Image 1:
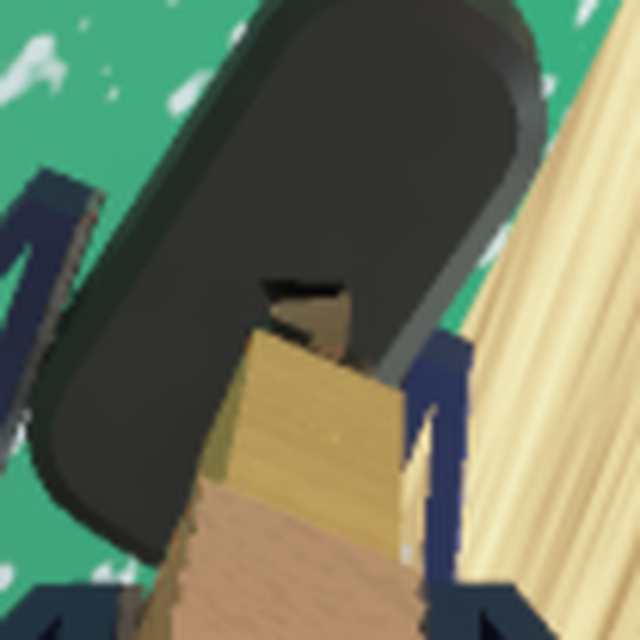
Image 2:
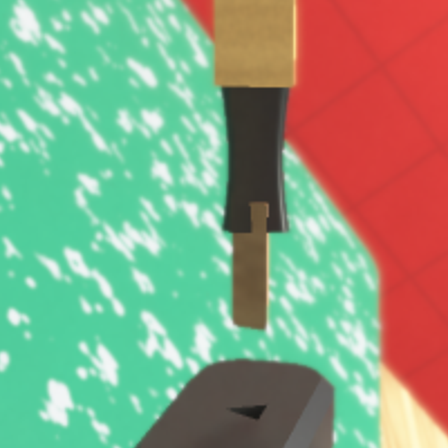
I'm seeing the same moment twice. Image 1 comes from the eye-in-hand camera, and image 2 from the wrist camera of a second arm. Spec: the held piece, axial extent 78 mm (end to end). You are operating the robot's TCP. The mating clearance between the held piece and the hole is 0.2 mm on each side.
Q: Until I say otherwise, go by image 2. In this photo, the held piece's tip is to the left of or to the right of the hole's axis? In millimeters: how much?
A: 0 mm
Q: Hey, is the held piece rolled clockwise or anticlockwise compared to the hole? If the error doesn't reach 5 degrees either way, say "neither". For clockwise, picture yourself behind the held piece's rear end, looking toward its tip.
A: Anticlockwise
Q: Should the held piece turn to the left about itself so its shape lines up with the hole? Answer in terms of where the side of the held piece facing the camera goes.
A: Yes
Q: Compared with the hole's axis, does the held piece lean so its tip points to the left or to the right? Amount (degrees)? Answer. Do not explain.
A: 1 degree right
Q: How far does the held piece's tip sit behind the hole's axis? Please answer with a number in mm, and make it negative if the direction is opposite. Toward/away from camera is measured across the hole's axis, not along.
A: 2
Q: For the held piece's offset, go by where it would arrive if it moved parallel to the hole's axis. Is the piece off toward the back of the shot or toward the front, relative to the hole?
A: Toward the back
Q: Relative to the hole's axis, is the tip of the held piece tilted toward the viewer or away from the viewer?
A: Toward
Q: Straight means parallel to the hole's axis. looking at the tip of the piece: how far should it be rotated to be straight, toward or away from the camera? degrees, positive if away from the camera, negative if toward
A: +3°
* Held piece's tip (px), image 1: (314, 321)
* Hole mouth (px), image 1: (300, 306)
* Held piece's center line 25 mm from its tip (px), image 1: (301, 423)
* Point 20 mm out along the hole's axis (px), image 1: (288, 400)
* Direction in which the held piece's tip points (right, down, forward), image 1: [0.00, -0.30, 0.95]
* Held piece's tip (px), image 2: (255, 326)
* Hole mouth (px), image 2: (250, 411)
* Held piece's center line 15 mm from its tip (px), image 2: (255, 181)
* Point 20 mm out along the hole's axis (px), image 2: (252, 225)
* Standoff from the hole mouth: 9 mm
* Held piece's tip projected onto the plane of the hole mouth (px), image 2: (254, 405)
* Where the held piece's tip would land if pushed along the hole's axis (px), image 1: (318, 282)
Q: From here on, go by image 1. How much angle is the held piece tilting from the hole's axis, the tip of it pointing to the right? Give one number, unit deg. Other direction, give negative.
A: 0
